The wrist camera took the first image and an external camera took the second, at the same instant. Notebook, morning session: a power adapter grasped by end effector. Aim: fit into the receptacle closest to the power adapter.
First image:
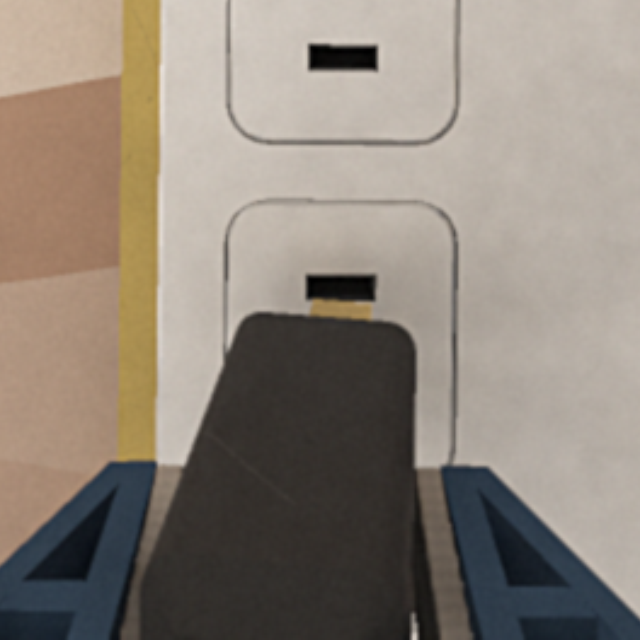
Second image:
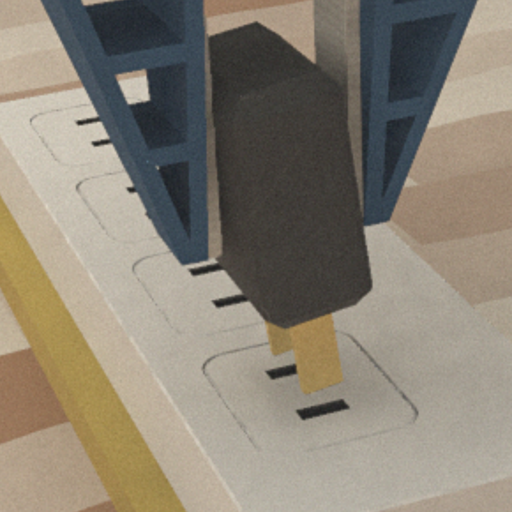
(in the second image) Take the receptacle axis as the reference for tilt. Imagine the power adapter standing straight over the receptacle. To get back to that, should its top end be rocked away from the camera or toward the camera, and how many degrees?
Away from the camera, 2 degrees.
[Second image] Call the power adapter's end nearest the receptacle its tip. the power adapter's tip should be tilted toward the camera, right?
yes
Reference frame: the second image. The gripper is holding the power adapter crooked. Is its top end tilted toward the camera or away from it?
toward
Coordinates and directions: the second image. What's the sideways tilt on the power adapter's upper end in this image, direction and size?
Left, 7°
